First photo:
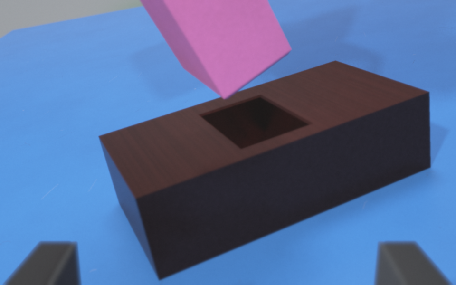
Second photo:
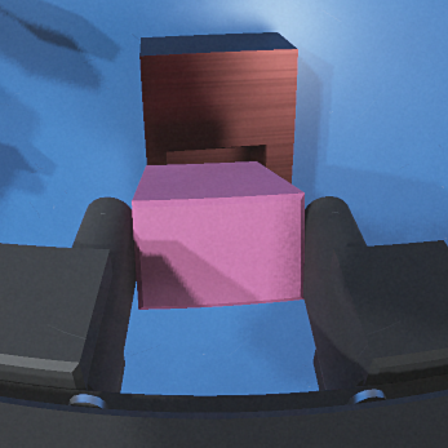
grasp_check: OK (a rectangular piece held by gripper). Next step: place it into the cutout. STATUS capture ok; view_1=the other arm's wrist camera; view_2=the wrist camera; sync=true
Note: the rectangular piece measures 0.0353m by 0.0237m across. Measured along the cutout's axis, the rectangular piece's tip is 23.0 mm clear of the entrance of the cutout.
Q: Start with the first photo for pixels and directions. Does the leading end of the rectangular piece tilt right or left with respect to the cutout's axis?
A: right

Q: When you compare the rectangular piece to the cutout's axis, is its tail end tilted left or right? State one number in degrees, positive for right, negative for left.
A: -18.0

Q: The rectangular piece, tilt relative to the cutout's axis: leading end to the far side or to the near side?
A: far side

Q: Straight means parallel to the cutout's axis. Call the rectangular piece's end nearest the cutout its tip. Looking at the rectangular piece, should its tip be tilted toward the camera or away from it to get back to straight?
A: toward

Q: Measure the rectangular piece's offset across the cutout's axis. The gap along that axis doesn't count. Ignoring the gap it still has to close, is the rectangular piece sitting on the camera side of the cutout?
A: Yes

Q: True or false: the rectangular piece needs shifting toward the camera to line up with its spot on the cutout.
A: False

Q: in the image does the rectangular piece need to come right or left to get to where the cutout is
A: right

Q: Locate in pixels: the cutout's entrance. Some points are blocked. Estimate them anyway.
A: (251, 118)

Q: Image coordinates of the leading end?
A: (234, 62)

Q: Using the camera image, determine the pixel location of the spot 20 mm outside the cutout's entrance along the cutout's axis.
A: (242, 62)

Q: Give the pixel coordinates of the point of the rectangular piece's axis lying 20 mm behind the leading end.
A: (202, 7)

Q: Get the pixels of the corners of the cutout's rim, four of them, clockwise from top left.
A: (200, 114), (259, 95), (310, 123), (242, 147)

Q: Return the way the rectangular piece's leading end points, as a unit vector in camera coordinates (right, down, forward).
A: [0.46, 0.72, 0.52]

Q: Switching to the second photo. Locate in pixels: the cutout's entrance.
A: (216, 179)

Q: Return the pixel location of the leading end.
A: (202, 199)

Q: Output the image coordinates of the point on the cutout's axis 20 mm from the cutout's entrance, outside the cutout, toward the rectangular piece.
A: (224, 207)

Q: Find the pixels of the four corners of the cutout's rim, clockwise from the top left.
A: (166, 152), (264, 146), (262, 203), (169, 210)

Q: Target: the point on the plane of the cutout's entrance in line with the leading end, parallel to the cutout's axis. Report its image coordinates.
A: (196, 167)

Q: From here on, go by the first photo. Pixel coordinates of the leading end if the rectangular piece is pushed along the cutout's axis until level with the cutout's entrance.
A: (246, 130)
